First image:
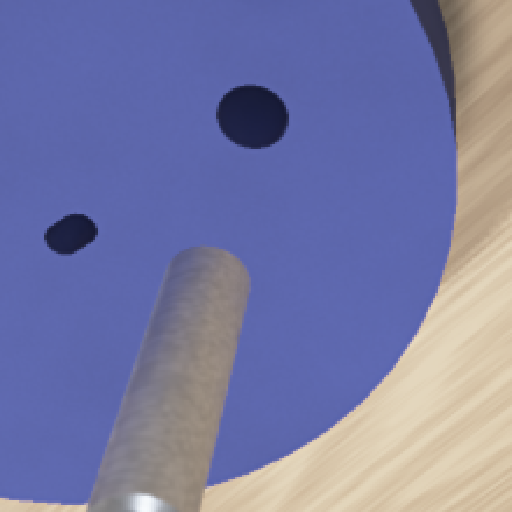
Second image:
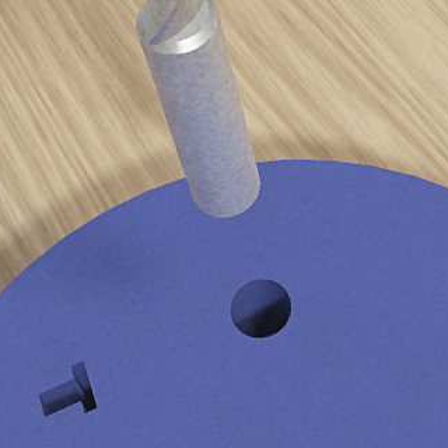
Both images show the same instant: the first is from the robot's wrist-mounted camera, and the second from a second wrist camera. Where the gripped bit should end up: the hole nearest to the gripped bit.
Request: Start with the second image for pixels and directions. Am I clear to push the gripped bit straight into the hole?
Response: Yes. It's lined up and straight, so push it straight in.
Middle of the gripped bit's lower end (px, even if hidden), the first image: (209, 277)
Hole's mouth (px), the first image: (252, 117)
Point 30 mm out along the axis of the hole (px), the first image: (224, 221)
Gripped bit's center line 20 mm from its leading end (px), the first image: (180, 379)
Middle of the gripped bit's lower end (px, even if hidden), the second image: (226, 189)
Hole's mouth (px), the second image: (260, 308)
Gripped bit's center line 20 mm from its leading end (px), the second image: (206, 118)
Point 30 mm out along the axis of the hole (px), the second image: (238, 229)
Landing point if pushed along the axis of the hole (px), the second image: (261, 308)
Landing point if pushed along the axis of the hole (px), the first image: (252, 117)
